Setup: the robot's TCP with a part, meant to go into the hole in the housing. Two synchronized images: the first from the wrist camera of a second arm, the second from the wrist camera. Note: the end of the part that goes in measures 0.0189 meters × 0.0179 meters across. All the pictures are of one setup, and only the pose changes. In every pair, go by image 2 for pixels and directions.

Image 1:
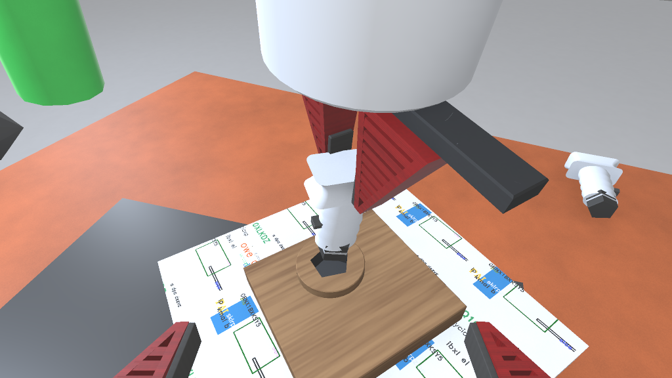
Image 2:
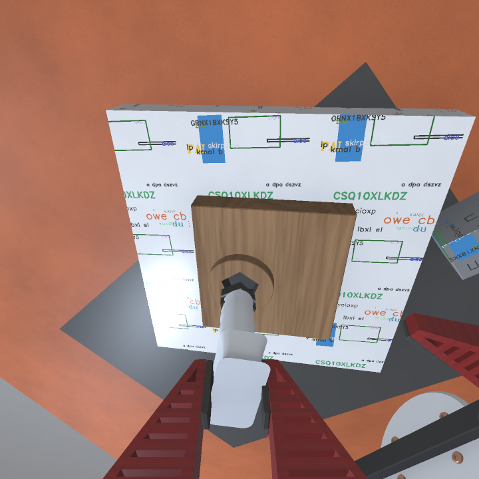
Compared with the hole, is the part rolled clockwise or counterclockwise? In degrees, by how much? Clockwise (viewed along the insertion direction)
Clockwise, 11°
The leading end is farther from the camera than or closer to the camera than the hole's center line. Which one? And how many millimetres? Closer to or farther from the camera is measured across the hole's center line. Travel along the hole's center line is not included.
Closer, 2 mm
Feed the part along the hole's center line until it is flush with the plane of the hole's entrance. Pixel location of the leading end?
(239, 284)
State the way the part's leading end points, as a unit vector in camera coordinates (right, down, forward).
[0.00, -0.44, 0.90]

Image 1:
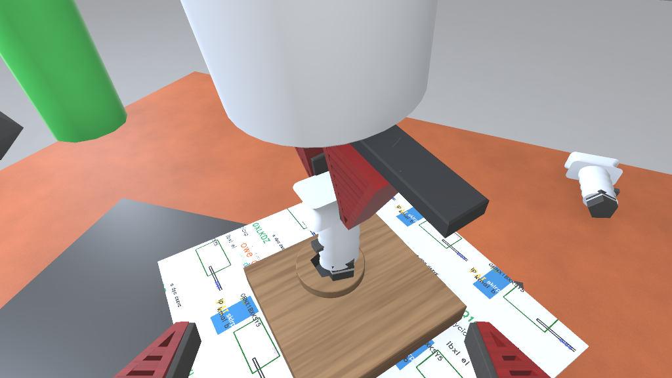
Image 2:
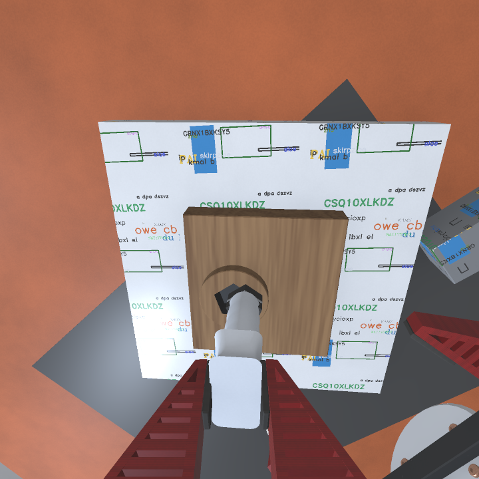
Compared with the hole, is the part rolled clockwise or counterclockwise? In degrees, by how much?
0°
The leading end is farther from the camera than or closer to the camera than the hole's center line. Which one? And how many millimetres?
Closer, 3 mm
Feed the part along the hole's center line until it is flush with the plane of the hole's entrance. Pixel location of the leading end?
(245, 298)
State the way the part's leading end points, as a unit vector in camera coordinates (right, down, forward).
[0.08, -0.41, 0.91]

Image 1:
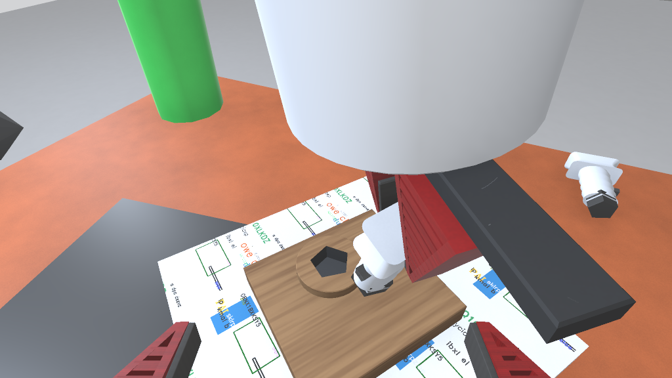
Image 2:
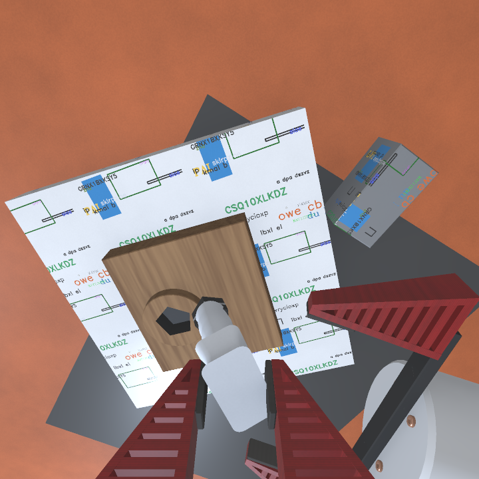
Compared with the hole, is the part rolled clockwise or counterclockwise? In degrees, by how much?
Counterclockwise, 4°
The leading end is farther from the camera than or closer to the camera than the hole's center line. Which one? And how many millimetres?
Closer, 20 mm
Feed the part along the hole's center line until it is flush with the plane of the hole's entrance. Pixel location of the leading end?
(210, 300)
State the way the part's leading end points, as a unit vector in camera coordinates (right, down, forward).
[-0.29, -0.28, 0.92]

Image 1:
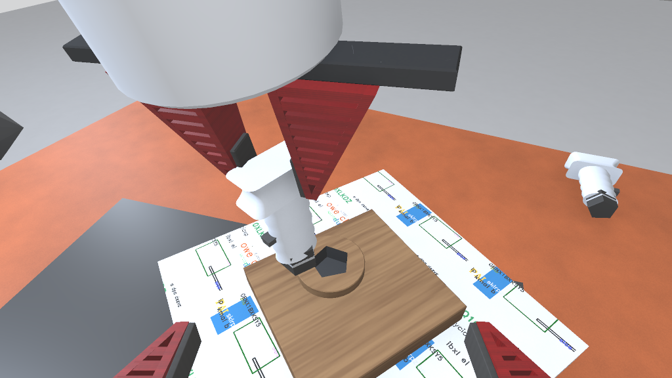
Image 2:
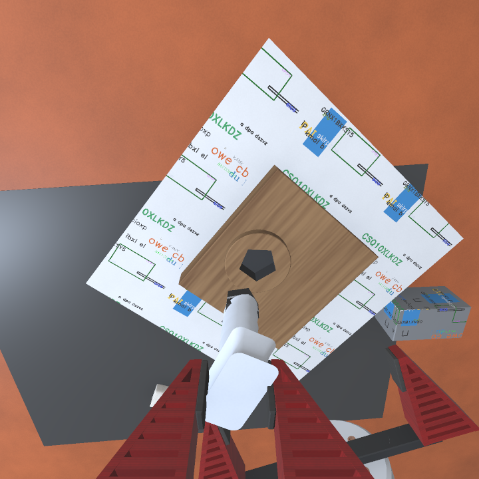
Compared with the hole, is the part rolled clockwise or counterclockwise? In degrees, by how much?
Counterclockwise, 14°
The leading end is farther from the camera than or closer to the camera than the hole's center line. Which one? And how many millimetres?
Farther, 13 mm
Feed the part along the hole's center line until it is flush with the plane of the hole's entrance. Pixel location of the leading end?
(239, 286)
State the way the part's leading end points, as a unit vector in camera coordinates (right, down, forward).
[0.03, -0.38, 0.93]

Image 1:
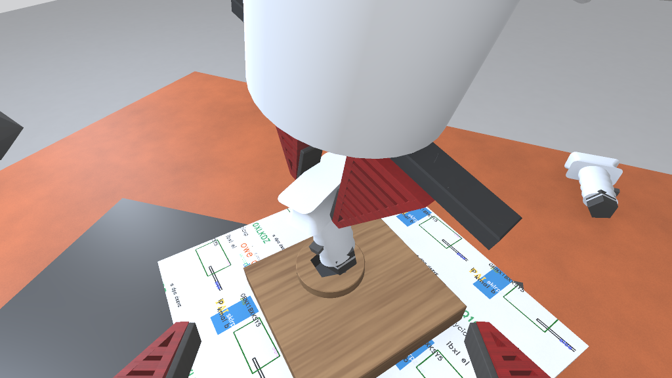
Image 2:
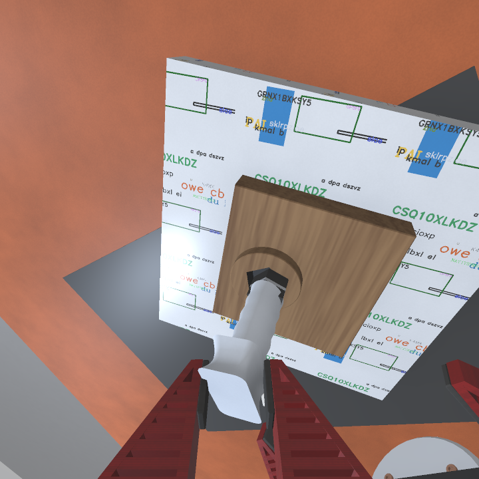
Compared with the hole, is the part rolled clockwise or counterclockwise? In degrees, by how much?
Counterclockwise, 21°
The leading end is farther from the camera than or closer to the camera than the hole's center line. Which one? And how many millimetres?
Closer, 5 mm
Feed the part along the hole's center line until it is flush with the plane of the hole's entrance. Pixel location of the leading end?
(272, 279)
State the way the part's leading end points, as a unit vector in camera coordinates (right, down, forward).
[0.33, -0.62, 0.71]

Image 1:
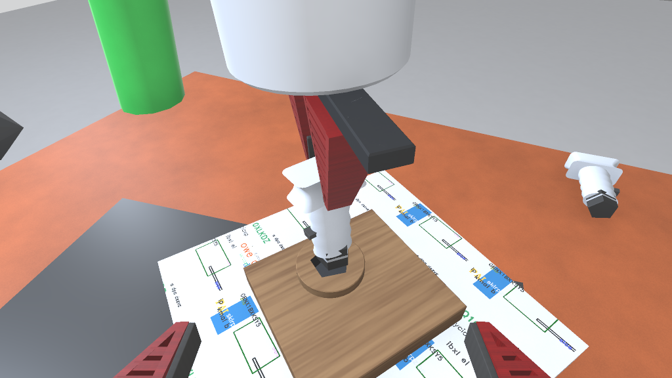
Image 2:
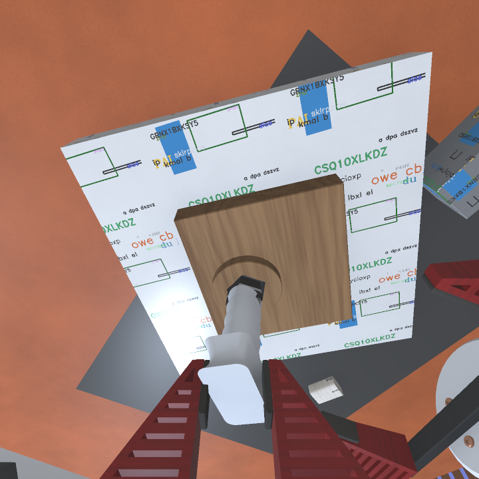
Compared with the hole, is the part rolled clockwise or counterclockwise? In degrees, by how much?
Counterclockwise, 4°
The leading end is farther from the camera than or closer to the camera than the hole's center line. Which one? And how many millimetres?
Closer, 3 mm
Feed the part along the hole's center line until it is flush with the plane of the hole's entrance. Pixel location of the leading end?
(246, 287)
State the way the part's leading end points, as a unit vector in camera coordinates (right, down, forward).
[0.08, -0.52, 0.85]
